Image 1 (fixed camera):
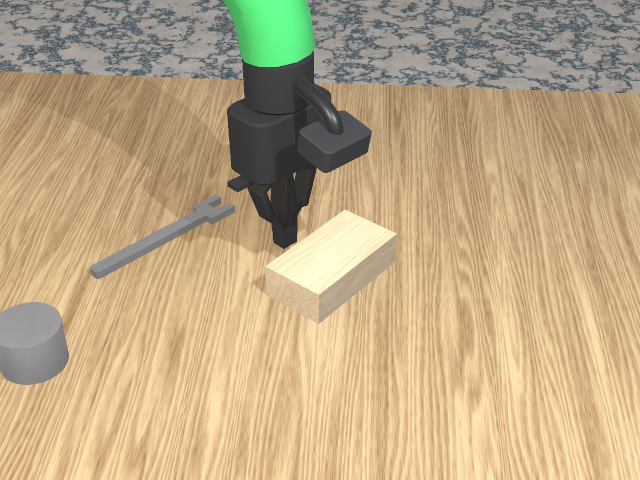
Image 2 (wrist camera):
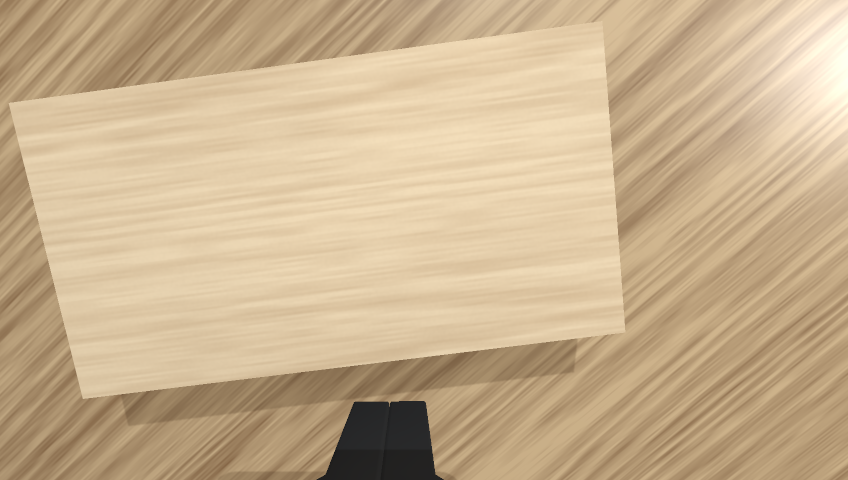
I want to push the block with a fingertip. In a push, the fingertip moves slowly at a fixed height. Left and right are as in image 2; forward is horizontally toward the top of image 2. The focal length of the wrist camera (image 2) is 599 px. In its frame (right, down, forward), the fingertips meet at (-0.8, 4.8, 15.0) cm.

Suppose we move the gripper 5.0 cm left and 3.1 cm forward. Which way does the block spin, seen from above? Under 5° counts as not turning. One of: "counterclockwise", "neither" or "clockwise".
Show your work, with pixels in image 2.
The push goes from (390, 430) to (182, 312).
In image 2, it goes mostly left.
The center of mass is at (339, 210).
The push's line passes below the center of mass.
Pushing left, below the center of mass, turns it clockwise.
Answer: clockwise

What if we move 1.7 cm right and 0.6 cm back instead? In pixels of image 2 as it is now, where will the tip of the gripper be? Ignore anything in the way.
(459, 453)

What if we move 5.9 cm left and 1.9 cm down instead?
(184, 396)

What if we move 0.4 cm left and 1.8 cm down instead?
(379, 397)
